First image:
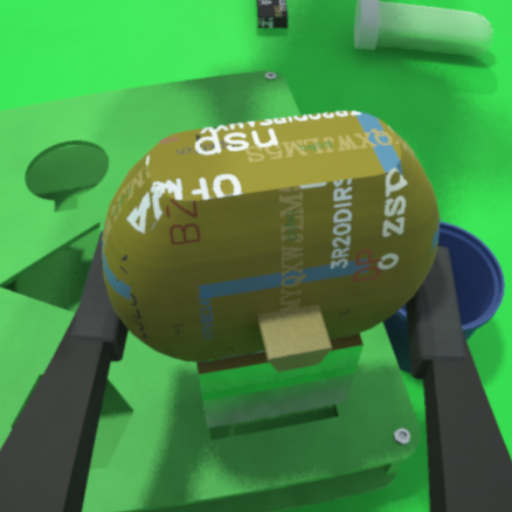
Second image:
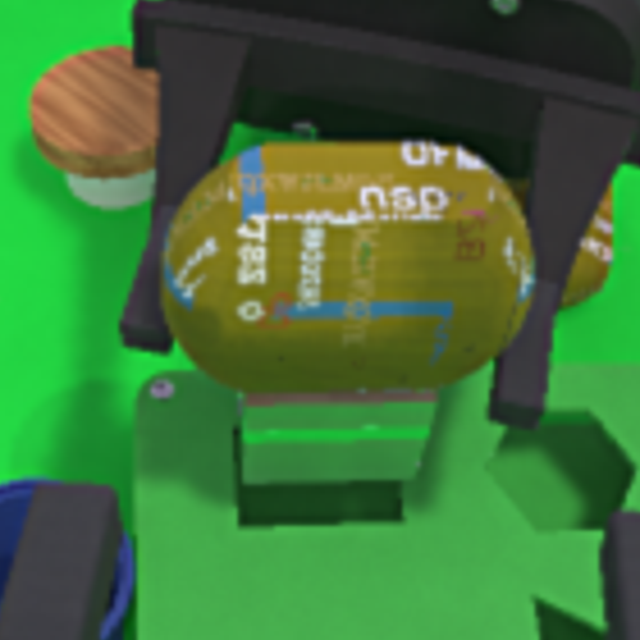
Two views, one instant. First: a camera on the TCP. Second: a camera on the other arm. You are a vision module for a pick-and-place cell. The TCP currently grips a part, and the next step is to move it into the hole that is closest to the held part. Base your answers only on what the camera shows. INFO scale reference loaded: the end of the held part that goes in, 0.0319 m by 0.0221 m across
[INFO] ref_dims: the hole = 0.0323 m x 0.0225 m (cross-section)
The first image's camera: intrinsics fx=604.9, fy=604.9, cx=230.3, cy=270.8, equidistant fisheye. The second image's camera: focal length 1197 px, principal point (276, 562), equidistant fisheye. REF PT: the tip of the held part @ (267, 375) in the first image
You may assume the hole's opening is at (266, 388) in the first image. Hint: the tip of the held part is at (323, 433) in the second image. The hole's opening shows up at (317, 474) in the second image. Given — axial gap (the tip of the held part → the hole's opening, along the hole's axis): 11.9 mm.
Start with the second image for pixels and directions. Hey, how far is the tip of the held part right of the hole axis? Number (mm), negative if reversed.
0.2

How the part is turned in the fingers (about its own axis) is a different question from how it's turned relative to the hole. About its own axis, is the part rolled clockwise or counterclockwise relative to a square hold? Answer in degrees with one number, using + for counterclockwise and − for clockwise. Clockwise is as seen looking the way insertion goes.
15

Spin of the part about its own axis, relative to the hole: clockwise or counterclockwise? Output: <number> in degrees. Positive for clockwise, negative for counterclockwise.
0

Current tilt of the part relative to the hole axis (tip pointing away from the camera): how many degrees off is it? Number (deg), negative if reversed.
0

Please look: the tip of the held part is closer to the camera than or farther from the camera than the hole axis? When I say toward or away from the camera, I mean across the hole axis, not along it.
farther
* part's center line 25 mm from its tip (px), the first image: (270, 318)
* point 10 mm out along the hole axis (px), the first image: (267, 370)
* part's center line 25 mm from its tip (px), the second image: (335, 357)
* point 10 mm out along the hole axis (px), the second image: (320, 448)
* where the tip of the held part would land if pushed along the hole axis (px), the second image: (319, 464)
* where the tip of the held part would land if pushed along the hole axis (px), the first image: (265, 396)

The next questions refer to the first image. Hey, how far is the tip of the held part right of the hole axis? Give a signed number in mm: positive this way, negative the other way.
0.0
